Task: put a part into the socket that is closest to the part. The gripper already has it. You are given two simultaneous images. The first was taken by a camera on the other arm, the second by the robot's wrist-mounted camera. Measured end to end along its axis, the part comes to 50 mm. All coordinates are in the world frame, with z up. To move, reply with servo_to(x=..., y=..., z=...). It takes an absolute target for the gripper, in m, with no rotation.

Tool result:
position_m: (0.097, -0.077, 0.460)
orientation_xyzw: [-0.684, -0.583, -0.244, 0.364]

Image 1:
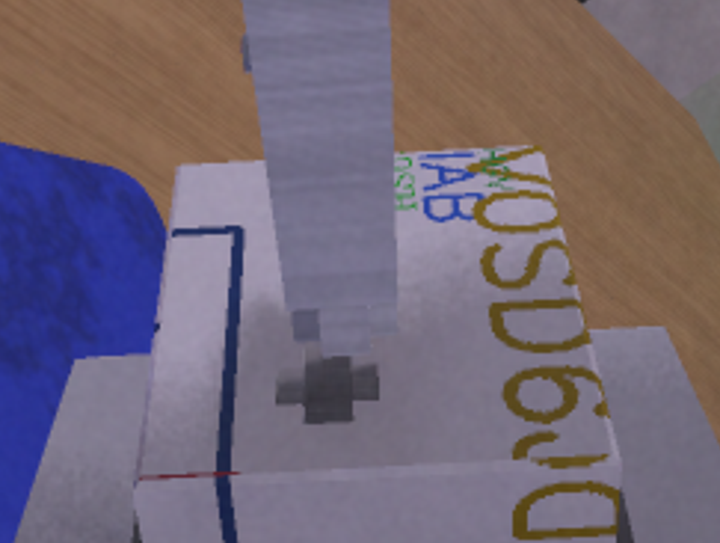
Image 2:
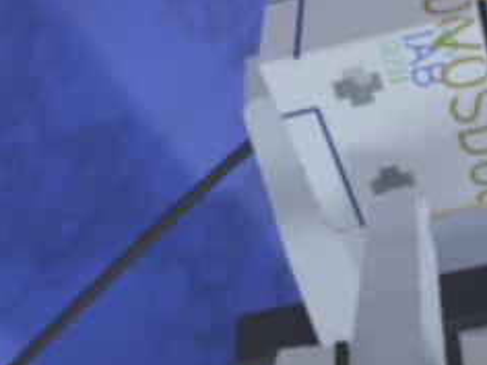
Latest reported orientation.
[-0.684, -0.583, -0.244, 0.364]

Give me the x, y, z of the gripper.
(0.097, -0.077, 0.460)

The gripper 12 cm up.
servo_to(x=0.097, y=-0.077, z=0.580)
